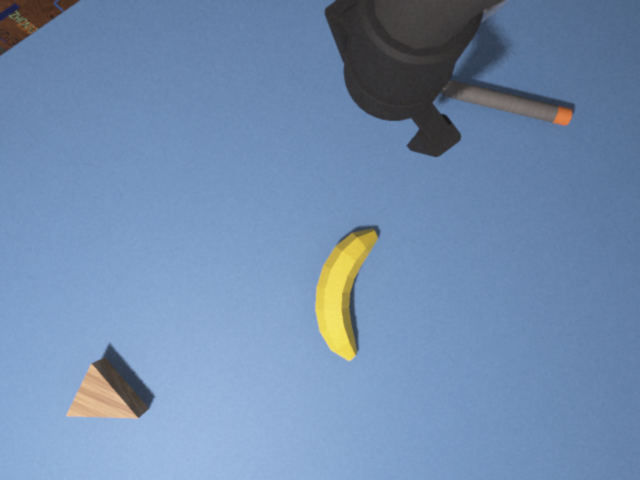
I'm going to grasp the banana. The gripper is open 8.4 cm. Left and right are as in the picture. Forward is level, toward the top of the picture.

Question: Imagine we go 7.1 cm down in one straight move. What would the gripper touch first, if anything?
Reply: Nothing
